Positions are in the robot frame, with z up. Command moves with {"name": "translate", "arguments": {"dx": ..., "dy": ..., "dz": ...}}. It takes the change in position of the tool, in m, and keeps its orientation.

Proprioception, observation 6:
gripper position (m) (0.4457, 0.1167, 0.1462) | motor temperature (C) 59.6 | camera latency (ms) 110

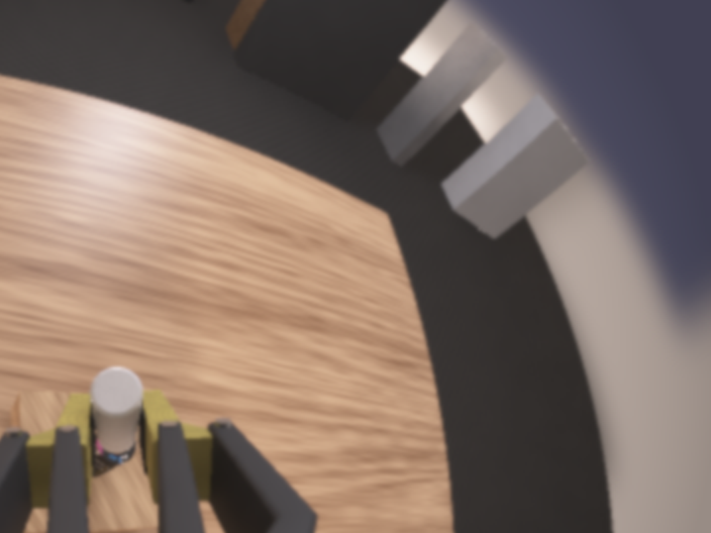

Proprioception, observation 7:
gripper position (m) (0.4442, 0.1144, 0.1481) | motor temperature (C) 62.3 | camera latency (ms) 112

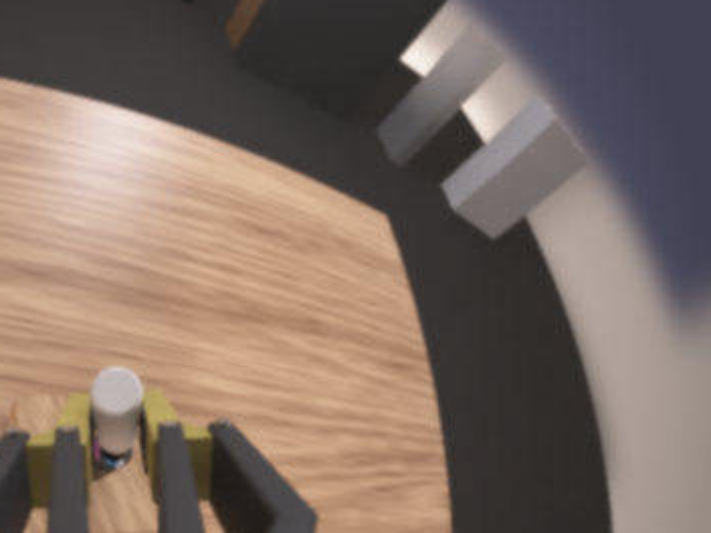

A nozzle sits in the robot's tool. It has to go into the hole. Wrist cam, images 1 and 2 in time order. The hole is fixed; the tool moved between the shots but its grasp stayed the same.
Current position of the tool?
(0.4442, 0.1144, 0.1481)
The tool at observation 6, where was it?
(0.4457, 0.1167, 0.1462)
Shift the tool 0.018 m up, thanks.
{"name": "translate", "arguments": {"dx": 0.0000, "dy": 0.0000, "dz": 0.0180}}
